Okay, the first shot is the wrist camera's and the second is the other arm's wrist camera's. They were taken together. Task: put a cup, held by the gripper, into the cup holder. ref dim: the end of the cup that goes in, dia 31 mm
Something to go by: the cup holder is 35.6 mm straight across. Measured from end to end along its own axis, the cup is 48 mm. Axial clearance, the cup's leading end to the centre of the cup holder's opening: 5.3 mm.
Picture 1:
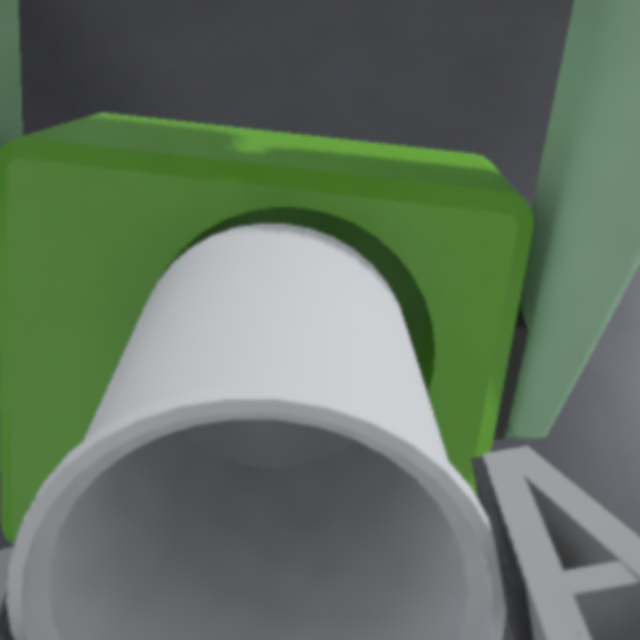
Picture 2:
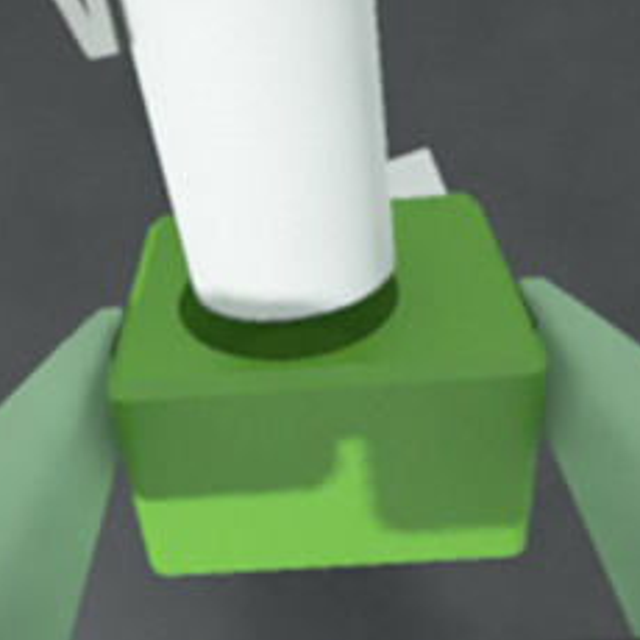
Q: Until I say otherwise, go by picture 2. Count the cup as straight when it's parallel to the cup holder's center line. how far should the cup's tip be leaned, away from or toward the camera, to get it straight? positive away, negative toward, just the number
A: +6°
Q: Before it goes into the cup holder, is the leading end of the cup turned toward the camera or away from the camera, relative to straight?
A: toward
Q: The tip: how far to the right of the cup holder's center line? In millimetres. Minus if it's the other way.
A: +1
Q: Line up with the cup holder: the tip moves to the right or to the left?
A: Left
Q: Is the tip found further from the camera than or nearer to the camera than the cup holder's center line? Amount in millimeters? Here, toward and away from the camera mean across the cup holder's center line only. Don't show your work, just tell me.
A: 2 mm nearer
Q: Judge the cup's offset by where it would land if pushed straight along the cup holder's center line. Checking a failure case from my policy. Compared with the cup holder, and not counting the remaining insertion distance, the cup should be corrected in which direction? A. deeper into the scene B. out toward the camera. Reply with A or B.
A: A
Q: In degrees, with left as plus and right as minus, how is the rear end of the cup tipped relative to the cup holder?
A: +4°
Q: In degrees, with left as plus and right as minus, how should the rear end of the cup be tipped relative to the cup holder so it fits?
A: -4°
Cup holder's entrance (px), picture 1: (287, 355)
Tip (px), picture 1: (273, 355)
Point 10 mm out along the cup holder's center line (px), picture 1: (280, 382)
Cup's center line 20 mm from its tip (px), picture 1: (268, 437)
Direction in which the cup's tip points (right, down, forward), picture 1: [0.00, -0.48, 0.88]
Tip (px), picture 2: (294, 269)
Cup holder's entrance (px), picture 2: (287, 293)
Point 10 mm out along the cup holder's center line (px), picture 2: (282, 238)
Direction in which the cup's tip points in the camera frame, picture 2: [0.16, 0.87, 0.46]
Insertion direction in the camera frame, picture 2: [0.09, 0.83, 0.55]
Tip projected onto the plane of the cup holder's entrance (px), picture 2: (296, 297)
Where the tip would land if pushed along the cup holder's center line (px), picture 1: (276, 342)
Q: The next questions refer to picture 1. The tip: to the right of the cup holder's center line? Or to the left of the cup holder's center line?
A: Left
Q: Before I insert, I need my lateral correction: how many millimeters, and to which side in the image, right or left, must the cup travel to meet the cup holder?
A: 2 mm, right
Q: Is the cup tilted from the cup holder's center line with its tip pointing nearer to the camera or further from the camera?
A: Nearer
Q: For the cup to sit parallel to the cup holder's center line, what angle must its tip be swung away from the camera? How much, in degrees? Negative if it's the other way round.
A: +5
